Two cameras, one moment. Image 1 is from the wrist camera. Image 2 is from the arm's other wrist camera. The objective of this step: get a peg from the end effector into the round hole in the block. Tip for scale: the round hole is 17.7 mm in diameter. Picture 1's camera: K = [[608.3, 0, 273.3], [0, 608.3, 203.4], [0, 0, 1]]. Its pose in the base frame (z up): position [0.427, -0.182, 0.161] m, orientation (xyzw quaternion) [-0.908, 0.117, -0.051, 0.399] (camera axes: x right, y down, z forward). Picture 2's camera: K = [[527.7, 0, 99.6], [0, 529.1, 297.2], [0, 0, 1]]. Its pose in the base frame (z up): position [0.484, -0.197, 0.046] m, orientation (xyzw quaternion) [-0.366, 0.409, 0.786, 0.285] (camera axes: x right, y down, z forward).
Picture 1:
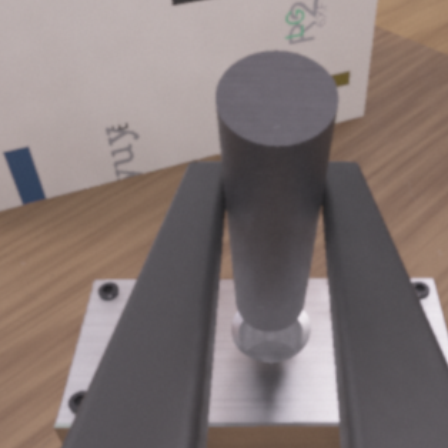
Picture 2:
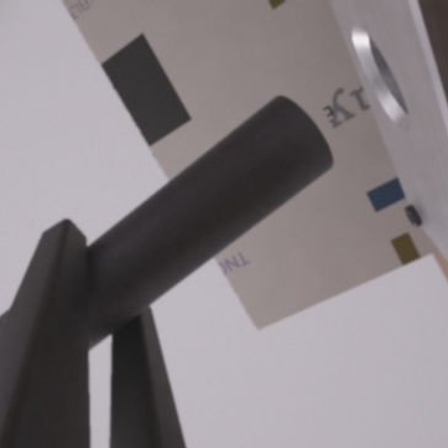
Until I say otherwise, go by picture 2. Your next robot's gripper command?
Tilt the peg's back end 8° up in the image and 15° away from the camera, pivoting on its tip. Shift the peg 1.3 mm up in the image and 1.9 mm away from the camera. Then guide it straight in.
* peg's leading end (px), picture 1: (270, 298)
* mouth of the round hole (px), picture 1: (270, 328)
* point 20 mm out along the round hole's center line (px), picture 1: (270, 279)
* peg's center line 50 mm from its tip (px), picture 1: (273, 194)
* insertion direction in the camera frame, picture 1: [0.00, 0.74, 0.68]
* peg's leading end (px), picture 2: (302, 133)
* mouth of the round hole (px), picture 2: (380, 79)
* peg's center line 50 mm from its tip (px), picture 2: (98, 291)
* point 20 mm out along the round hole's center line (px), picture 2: (277, 140)
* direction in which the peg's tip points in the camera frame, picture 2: [0.78, -0.60, -0.16]
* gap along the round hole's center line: 15.6 mm
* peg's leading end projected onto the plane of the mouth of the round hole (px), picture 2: (385, 85)
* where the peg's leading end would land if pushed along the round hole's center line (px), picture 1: (270, 335)

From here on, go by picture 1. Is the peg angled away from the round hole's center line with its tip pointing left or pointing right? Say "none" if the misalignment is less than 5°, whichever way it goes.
none
